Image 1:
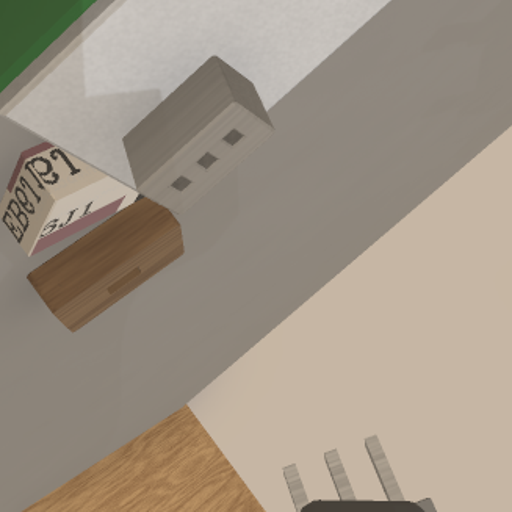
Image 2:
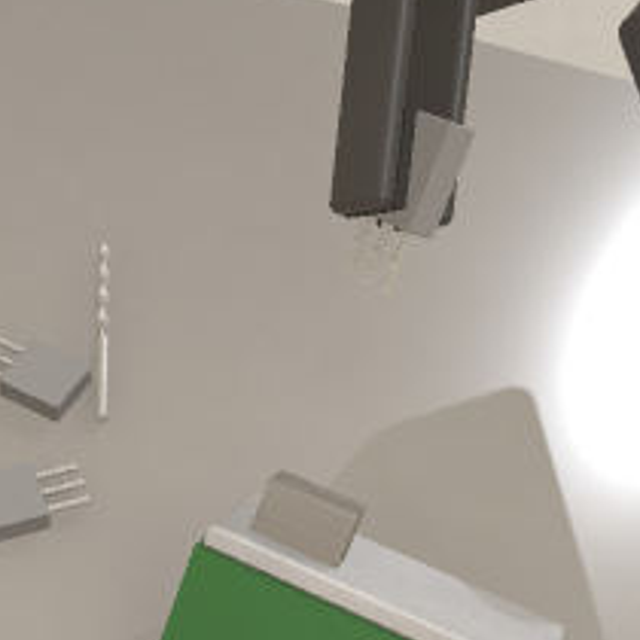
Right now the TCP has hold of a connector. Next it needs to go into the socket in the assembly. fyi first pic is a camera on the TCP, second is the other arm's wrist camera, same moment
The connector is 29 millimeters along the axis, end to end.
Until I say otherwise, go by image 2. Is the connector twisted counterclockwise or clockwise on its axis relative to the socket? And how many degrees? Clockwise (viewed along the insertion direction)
36 deg clockwise
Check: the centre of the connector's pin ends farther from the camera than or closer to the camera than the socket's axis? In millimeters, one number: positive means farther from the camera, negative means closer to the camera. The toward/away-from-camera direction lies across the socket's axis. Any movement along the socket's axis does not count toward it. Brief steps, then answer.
Image 2: tip at (366, 281), socket at (318, 492)
Image 1: tip at (330, 454), socket at (207, 162)
Let g be the gap along the axis, d the offset away from image 2's camera, and s the offset to the right in image 2
s ≈ -6.1 mm
In image 2 it looks 37.3 mm out along the axis: 0.95 g + 0.3 d = 37.3
In image 1 it looks 37.5 mm out along the axis: 0.68 g - 0.58 d - 0.44 s = 37.5
Solving: g = 42.5 mm, d = -10.2 mm
So: -10.2
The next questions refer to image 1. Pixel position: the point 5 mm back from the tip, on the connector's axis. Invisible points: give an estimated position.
(344, 490)
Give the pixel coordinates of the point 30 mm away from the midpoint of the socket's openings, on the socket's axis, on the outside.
(268, 323)
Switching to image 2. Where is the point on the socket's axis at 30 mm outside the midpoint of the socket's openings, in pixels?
(375, 350)
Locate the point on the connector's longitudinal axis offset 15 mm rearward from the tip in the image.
(398, 196)
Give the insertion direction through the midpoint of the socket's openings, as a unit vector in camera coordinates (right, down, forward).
[-0.31, 0.86, 0.41]
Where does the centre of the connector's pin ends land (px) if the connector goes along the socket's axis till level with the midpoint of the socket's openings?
(283, 496)
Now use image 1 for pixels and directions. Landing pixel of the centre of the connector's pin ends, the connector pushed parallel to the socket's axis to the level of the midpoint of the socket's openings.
(236, 213)
